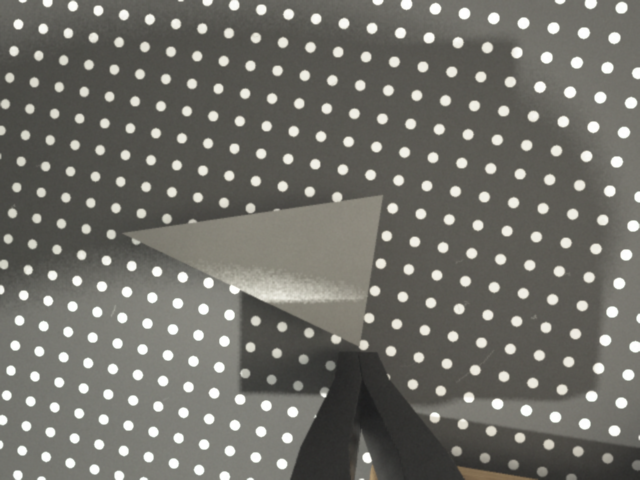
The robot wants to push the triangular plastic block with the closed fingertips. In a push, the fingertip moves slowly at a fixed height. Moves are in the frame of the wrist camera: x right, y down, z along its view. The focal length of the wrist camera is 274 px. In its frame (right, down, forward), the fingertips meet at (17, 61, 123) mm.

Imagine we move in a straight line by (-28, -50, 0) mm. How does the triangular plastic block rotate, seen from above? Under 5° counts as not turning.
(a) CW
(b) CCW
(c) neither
b

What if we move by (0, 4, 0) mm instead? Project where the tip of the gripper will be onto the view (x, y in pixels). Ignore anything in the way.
(357, 385)

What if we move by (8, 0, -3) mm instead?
(375, 378)
